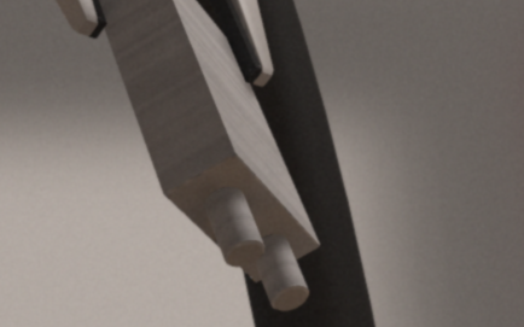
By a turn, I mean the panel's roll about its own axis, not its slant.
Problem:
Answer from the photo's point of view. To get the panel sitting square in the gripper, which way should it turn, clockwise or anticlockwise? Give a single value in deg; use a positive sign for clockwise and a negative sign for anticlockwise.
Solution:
-28
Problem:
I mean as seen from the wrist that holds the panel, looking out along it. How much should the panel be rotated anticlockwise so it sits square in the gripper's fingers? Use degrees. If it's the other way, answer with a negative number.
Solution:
-28
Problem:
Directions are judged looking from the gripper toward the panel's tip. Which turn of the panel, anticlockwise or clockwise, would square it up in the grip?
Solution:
Clockwise
